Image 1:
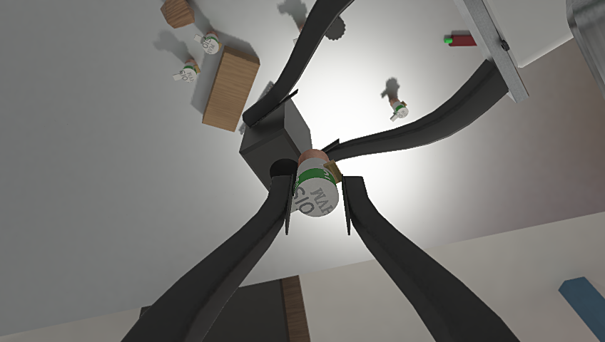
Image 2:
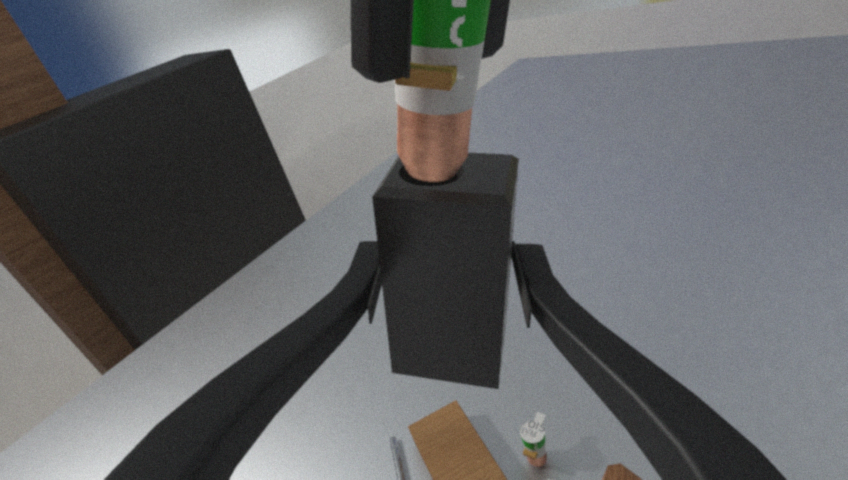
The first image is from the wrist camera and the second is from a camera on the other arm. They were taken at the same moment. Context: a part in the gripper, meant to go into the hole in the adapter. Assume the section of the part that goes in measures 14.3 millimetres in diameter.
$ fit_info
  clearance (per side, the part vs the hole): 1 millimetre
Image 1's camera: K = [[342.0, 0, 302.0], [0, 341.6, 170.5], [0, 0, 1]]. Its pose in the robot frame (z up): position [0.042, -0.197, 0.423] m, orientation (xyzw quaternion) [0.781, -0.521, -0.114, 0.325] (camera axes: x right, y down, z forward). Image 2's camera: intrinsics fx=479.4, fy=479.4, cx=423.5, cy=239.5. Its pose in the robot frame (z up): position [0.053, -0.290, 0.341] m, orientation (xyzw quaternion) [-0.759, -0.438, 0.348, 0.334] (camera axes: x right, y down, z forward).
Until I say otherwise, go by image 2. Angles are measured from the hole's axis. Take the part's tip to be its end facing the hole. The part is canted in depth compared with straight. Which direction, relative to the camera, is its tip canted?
Away from the camera
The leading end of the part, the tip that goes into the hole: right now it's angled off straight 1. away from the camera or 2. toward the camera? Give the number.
1
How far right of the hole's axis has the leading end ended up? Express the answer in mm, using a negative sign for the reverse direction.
0.1
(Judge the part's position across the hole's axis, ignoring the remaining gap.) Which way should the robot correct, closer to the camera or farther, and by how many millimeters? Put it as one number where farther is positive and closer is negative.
+18.1 mm
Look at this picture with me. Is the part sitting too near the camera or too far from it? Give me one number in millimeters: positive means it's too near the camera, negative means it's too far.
+18.1 mm
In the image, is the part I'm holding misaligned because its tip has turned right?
No
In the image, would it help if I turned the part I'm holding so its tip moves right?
Yes
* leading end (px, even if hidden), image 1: [313, 159]
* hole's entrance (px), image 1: [285, 172]
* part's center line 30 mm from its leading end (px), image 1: [315, 191]
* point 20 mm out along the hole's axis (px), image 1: [285, 194]
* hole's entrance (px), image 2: [431, 171]
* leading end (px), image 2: [431, 169]
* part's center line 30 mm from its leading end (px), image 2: [439, 12]
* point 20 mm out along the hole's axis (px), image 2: [428, 90]
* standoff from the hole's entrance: 9.0 mm
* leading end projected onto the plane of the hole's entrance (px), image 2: [432, 207]
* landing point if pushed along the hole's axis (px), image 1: [312, 150]
